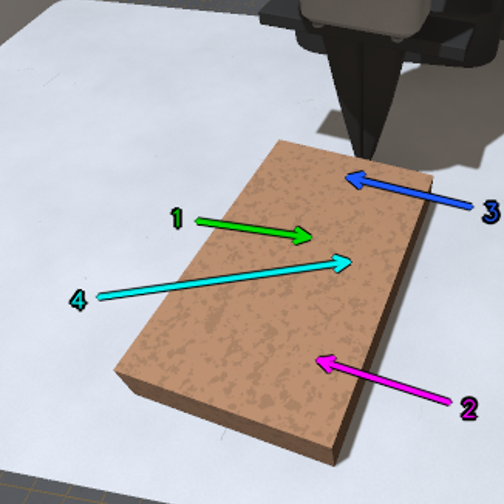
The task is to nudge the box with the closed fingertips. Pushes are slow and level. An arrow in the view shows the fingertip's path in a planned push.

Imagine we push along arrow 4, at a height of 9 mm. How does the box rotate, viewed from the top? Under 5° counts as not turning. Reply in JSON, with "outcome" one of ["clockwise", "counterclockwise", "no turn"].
{"outcome": "no turn"}
